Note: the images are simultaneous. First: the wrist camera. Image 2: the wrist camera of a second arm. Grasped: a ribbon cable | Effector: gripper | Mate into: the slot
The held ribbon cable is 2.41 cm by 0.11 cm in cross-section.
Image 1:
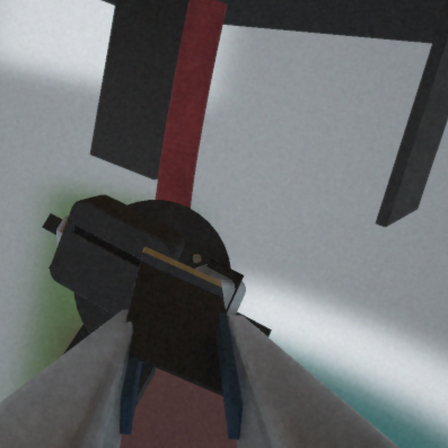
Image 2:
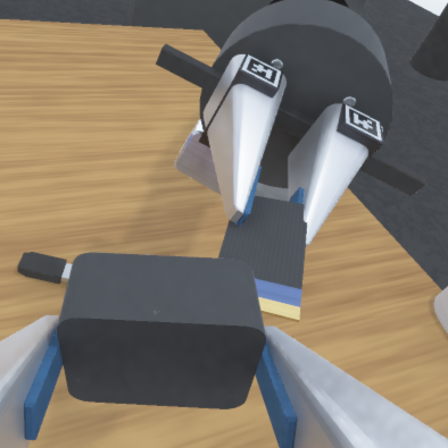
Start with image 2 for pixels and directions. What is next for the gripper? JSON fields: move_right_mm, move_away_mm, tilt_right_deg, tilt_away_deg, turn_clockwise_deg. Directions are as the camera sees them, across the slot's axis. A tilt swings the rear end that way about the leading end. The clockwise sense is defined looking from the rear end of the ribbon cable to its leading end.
{"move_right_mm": -25.0, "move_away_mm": -13.5, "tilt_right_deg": -17, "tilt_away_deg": -1, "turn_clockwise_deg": -4}
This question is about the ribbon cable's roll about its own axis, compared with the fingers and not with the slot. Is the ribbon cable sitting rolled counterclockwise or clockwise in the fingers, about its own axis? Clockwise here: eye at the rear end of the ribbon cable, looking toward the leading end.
clockwise
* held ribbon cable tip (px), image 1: (182, 265)
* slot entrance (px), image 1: (106, 246)
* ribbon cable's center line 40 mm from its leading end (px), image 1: (181, 352)
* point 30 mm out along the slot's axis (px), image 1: (55, 273)
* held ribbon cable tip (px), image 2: (251, 309)
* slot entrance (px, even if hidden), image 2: (149, 313)
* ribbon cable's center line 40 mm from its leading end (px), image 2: (269, 211)
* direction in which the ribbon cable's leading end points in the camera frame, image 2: [-0.34, 0.58, -0.74]
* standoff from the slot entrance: 9.7 mm
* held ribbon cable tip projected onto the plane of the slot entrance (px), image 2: (257, 342)
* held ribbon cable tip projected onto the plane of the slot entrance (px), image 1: (190, 256)
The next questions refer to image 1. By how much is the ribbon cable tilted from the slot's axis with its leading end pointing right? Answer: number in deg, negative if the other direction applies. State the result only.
-15.2
